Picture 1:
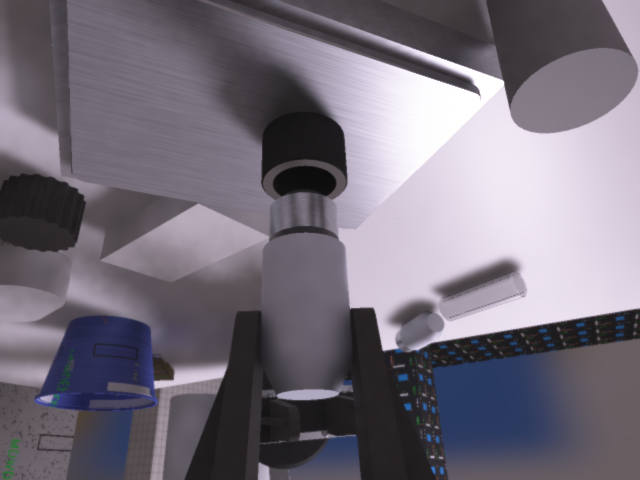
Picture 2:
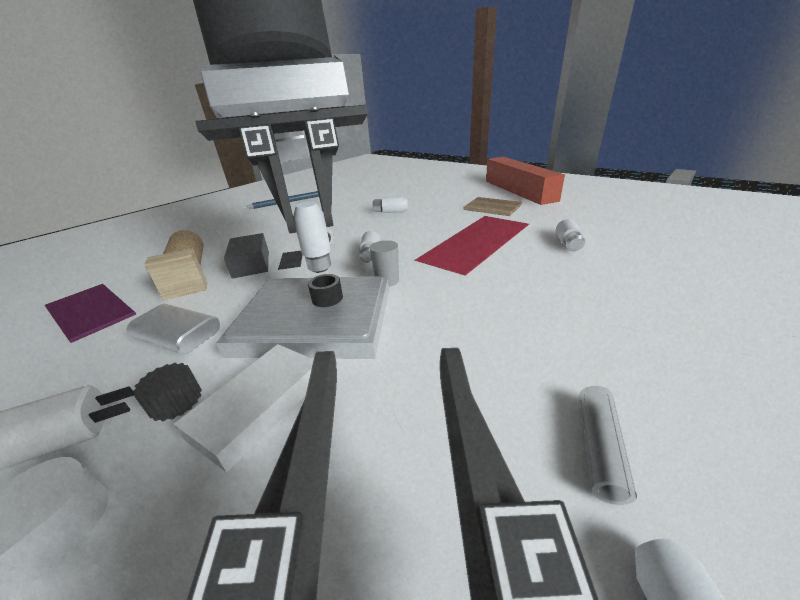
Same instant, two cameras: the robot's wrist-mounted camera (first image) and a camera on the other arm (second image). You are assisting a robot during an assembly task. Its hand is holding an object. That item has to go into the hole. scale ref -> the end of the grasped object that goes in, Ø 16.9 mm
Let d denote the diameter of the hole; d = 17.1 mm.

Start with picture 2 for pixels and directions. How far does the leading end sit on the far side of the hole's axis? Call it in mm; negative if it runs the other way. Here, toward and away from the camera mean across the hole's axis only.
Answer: 4
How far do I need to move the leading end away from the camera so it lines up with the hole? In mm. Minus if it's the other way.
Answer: -4
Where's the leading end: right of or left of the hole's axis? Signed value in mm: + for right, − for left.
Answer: -1
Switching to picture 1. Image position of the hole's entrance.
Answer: (304, 184)
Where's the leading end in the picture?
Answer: (303, 202)
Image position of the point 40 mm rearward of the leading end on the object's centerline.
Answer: (306, 361)
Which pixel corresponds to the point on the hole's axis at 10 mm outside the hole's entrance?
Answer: (305, 216)
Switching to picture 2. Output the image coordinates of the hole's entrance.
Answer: (323, 281)
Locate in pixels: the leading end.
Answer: (320, 268)
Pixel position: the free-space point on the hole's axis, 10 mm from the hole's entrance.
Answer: (321, 269)
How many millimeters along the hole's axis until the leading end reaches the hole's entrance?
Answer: 8 mm
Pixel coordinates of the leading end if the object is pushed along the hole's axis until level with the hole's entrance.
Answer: (322, 278)
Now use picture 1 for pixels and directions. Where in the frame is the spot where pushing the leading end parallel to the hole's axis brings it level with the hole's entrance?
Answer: (302, 175)
